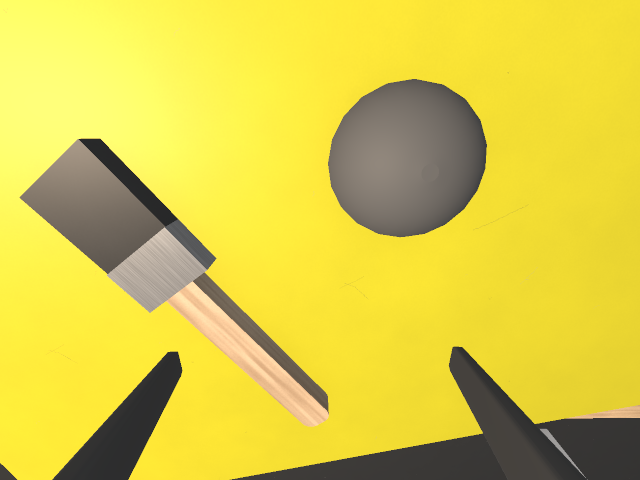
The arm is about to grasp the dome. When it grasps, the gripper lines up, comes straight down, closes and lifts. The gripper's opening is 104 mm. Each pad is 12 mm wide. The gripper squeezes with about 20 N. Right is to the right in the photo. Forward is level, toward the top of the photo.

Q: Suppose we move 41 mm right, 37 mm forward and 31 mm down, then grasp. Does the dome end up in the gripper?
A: No.
